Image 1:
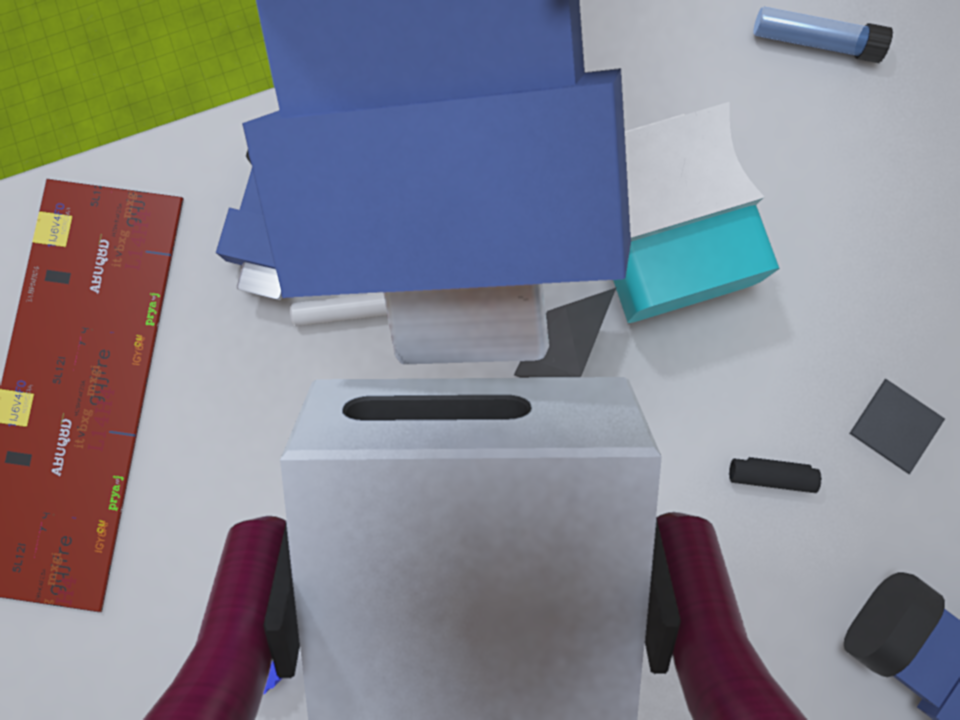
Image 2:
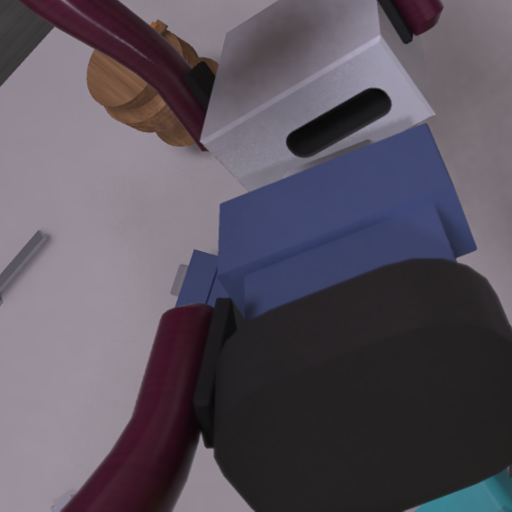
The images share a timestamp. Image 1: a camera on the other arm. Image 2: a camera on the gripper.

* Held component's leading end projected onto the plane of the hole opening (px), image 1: (471, 393)
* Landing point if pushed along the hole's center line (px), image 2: (331, 146)
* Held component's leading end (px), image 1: (471, 357)
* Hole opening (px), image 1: (437, 407)
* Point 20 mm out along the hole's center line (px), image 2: (338, 186)
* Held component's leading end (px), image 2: (331, 161)

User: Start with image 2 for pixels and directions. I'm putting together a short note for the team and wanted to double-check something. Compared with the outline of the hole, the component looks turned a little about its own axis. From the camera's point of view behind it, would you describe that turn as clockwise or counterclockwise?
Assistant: Clockwise
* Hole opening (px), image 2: (338, 123)
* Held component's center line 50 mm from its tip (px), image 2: (367, 350)

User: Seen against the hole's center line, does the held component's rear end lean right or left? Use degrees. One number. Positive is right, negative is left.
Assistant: 6

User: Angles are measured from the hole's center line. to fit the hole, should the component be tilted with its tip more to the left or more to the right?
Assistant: right
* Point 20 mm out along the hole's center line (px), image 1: (433, 244)

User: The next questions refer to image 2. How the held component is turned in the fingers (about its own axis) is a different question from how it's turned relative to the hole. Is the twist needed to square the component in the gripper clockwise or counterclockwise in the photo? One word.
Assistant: clockwise

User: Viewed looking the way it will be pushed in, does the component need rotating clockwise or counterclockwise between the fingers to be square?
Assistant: clockwise
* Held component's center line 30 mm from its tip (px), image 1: (435, 103)
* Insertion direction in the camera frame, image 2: [-0.08, -0.61, 0.79]
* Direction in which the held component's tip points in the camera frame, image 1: [0.13, 0.91, 0.39]

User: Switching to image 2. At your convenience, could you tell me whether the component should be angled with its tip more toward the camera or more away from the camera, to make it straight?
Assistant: Toward

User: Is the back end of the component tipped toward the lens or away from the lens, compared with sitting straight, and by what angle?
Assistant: Toward the lens, 4°
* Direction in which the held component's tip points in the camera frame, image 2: [-0.18, -0.55, 0.82]

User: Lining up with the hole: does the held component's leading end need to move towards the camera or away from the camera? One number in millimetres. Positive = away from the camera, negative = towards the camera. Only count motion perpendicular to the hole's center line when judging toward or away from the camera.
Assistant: -5

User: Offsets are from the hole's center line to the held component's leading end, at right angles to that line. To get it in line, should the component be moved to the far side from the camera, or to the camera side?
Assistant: To the camera side, 5 mm.
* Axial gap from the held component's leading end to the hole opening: 5 mm

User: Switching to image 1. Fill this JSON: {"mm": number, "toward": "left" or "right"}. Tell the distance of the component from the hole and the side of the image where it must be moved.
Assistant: {"mm": 4, "toward": "left"}

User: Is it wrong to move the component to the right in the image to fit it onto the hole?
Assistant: Yes
